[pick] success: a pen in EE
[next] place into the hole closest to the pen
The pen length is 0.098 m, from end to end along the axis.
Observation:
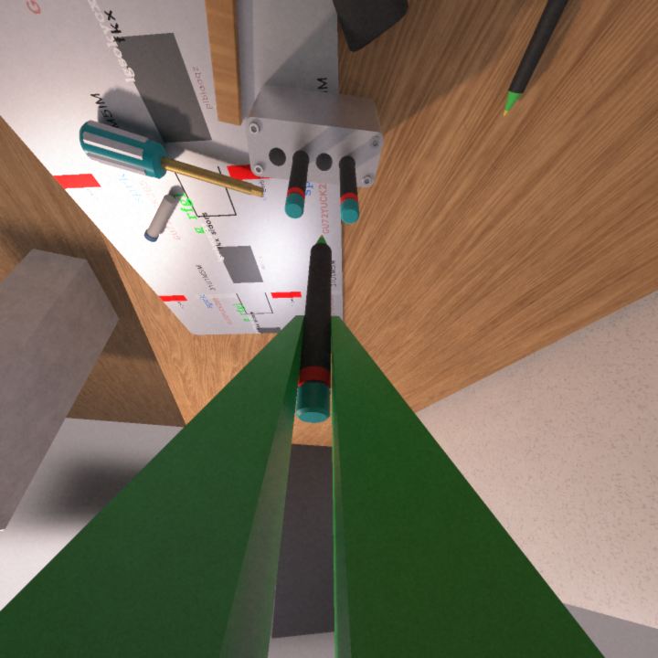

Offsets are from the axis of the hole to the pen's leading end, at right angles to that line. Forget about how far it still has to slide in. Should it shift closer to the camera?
Yes
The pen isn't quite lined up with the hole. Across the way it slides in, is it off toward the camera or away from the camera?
away
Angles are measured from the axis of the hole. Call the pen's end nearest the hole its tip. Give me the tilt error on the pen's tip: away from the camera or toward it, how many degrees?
Away from the camera, 6°
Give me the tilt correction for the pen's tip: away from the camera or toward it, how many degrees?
Toward the camera, 6°
